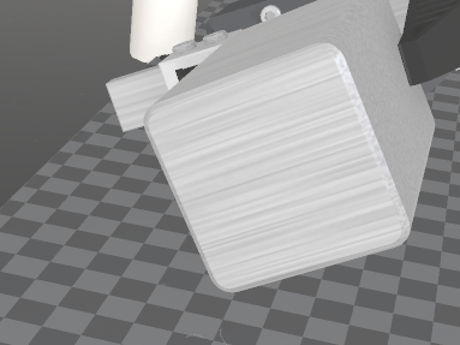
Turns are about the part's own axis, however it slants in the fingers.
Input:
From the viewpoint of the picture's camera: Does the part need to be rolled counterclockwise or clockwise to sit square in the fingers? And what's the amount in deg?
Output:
Clockwise, 4°
